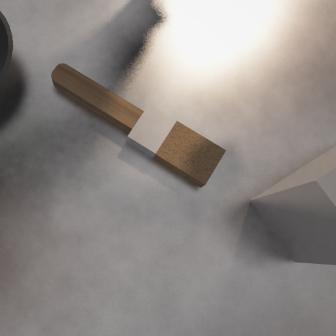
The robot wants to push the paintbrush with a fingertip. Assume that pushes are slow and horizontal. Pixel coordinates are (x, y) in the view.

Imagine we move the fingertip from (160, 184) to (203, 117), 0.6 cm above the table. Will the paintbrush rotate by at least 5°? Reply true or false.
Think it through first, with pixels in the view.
In the view, it goes mostly up.
The center of mass is at (140, 124).
The push's line passes right of the center of mass.
Pushing up, right of the center of mass, turns it counterclockwise.
Answer: true
